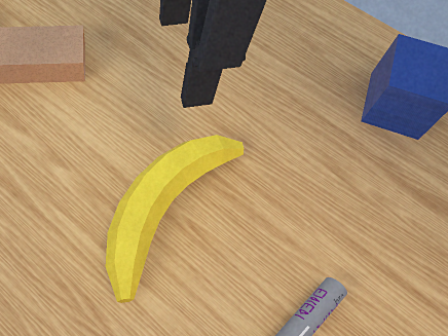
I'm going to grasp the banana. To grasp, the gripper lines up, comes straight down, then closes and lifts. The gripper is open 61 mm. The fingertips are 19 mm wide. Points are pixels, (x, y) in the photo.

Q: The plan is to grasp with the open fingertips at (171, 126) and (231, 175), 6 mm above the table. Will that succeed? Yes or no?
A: Yes
